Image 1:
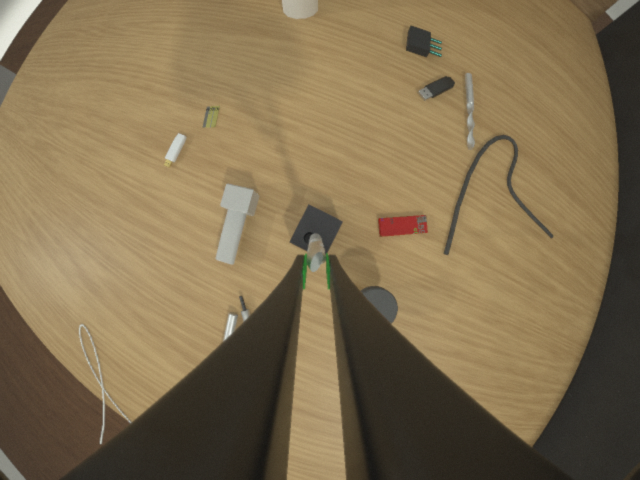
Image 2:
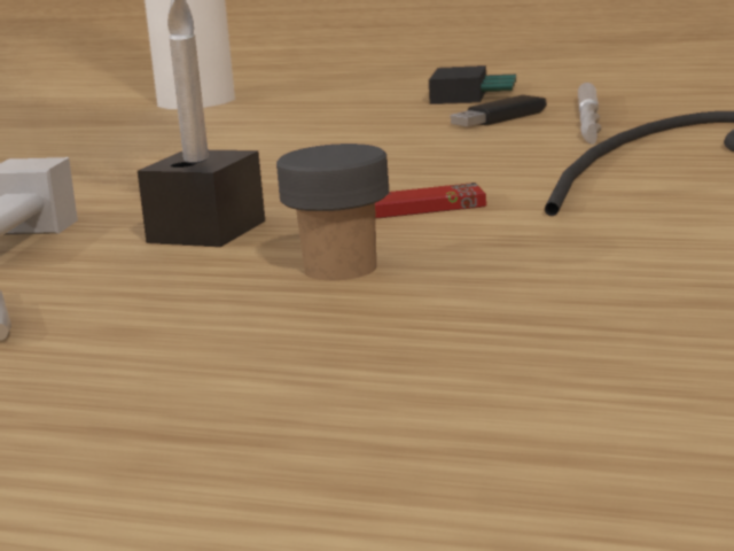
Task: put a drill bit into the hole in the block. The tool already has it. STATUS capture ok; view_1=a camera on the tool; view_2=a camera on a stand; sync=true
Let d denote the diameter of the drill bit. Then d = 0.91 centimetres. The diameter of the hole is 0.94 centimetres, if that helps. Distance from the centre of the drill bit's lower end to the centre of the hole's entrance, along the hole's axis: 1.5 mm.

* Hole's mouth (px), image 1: (309, 237)
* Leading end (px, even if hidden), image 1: (315, 239)
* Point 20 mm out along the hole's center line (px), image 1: (308, 237)
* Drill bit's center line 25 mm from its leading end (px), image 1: (315, 242)
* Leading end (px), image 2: (196, 159)
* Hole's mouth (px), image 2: (183, 164)
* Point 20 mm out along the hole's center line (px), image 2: (177, 109)
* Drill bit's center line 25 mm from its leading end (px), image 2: (188, 92)
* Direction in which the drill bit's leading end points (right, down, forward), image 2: [0.06, 0.91, 0.41]
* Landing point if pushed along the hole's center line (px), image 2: (196, 164)
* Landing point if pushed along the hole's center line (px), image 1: (315, 239)
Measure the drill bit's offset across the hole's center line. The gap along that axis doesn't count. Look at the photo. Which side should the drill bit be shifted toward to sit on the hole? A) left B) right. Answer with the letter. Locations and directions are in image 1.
A
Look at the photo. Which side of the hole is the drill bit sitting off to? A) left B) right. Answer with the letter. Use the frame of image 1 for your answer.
B
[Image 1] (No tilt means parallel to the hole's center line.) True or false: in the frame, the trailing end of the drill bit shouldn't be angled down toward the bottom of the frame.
True
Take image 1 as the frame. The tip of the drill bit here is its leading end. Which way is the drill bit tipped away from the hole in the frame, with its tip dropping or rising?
rising
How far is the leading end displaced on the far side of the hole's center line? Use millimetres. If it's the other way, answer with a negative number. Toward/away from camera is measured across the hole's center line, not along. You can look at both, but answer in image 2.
-1
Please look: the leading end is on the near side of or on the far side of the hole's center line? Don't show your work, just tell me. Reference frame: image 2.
Near side
